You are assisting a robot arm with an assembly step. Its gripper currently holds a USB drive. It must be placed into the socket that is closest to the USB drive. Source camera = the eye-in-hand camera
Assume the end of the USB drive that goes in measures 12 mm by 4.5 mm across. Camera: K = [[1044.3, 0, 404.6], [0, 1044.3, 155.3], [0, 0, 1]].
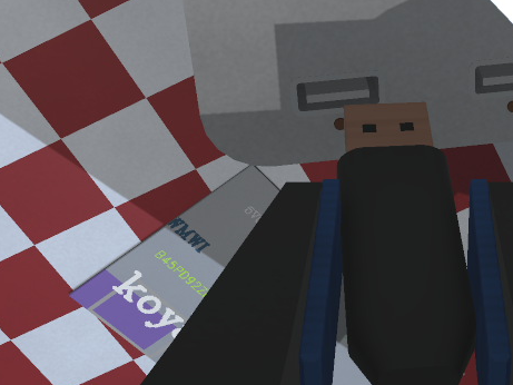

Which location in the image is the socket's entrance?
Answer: (338, 93)

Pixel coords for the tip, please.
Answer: (384, 114)

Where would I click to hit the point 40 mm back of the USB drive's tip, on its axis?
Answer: (411, 328)

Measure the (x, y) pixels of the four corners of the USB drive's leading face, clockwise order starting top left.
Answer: (343, 104), (426, 100), (425, 124), (343, 128)

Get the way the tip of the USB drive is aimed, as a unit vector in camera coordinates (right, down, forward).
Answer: [-0.09, -0.66, 0.75]

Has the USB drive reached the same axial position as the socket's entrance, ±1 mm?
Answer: No

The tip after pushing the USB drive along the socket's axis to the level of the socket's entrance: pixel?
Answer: (377, 87)

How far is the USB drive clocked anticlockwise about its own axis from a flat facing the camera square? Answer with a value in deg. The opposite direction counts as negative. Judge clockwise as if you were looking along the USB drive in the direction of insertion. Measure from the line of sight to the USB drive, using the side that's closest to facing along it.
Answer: -6

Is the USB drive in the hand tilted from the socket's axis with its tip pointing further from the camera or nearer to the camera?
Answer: Nearer

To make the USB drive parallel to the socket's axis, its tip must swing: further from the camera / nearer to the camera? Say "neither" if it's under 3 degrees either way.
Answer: Further

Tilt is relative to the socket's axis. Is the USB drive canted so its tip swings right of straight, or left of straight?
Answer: Right

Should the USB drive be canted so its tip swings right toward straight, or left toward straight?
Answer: Left

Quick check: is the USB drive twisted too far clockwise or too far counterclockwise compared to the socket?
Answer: clockwise

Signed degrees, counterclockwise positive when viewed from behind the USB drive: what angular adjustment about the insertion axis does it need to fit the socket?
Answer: +2
